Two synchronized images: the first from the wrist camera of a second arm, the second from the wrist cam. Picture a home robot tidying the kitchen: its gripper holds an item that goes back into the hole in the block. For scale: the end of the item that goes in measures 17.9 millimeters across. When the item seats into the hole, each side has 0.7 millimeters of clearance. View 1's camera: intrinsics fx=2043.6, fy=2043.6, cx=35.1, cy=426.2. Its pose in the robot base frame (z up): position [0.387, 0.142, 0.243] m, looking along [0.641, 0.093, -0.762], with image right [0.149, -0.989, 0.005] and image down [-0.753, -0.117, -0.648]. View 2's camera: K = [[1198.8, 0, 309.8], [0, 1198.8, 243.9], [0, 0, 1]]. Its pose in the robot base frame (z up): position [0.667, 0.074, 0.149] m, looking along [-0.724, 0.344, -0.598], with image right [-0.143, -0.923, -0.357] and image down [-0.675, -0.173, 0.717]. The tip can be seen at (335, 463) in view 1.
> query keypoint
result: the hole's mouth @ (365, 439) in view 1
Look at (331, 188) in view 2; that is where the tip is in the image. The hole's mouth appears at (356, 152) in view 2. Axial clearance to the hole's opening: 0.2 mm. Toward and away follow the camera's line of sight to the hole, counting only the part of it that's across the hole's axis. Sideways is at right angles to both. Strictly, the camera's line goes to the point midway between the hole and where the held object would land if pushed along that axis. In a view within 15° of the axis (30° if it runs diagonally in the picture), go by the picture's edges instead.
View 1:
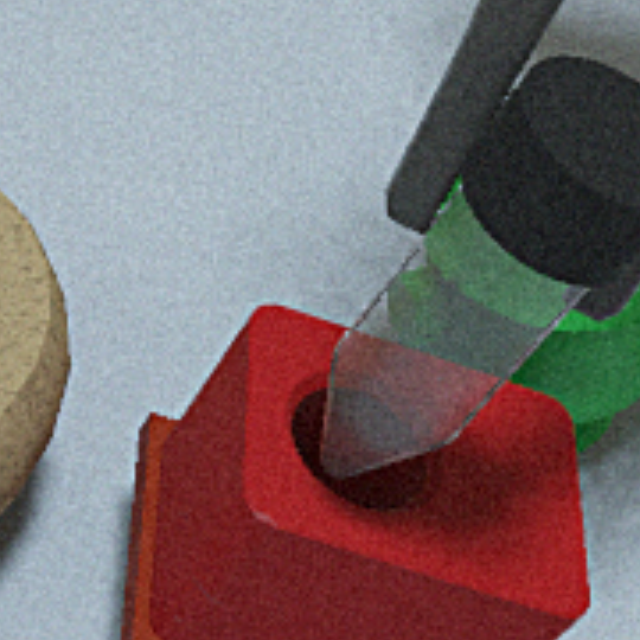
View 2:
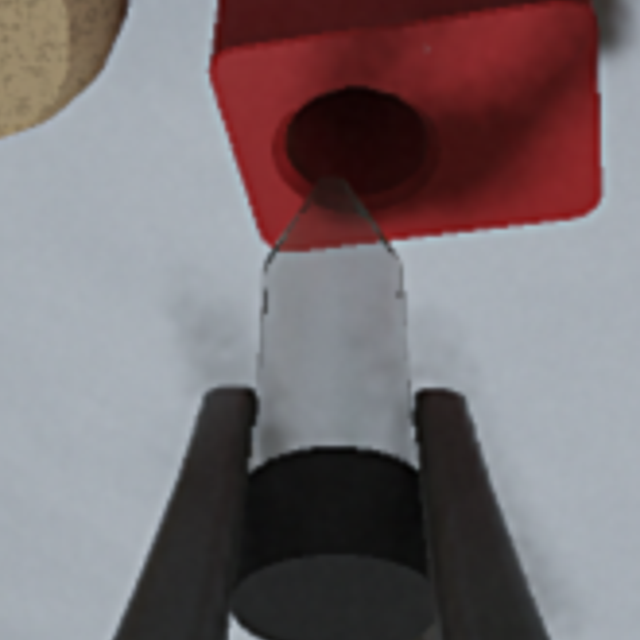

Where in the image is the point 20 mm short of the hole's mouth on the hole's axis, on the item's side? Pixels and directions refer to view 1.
(442, 344)
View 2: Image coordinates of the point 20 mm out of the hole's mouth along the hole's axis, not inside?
(356, 262)
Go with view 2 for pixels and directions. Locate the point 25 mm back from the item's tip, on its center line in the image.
(333, 329)
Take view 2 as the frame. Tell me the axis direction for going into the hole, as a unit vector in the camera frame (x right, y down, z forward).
[0.02, -0.72, 0.69]
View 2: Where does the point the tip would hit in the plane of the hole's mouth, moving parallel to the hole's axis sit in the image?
(331, 187)
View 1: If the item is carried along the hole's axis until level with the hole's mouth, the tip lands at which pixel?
(334, 464)
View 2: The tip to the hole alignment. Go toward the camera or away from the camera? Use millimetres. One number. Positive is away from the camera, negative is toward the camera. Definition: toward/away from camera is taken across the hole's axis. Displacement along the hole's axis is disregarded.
-6.4
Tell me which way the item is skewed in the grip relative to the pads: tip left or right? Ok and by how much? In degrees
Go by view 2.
Left, 1°
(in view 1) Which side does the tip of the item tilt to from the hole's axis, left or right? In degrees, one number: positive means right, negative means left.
-1
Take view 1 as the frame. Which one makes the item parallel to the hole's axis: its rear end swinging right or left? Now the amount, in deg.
Left, 1°
